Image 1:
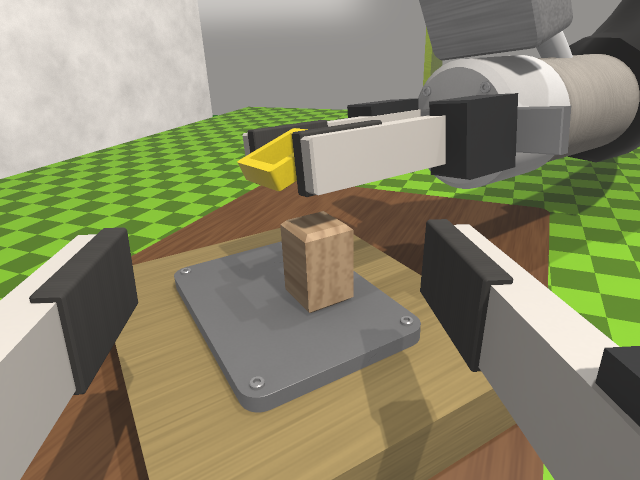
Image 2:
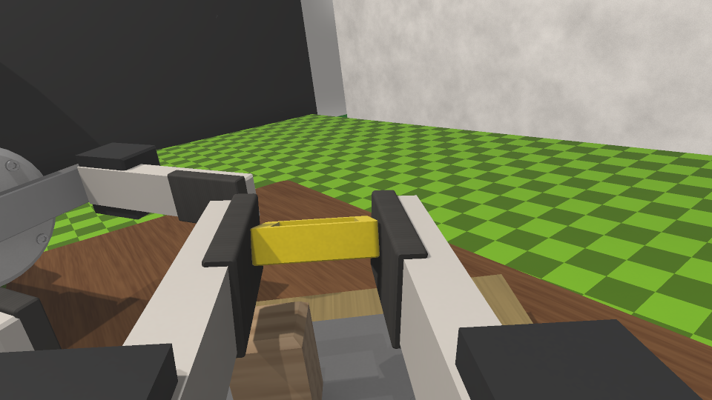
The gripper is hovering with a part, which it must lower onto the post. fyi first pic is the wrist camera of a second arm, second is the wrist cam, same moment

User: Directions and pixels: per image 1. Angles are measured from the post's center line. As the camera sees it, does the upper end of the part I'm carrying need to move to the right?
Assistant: Yes
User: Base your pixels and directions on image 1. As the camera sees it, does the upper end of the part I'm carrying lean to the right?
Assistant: No
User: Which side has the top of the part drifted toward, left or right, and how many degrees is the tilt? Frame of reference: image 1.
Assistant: Left, 19°
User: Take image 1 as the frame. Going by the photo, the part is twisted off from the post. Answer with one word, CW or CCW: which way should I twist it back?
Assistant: CW
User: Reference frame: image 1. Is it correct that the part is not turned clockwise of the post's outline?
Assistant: Yes
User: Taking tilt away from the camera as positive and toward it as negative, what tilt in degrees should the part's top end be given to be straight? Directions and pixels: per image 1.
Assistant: +6°
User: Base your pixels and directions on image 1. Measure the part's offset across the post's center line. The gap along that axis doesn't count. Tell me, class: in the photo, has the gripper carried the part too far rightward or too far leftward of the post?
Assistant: It has carried it too far leftward.
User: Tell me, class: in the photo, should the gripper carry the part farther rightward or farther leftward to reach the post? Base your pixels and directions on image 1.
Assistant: It should carry it farther rightward.
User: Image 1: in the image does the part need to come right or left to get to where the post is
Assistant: right
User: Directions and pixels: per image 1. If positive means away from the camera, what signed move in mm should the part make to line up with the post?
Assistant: -13.7 mm
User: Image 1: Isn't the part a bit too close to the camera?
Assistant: No
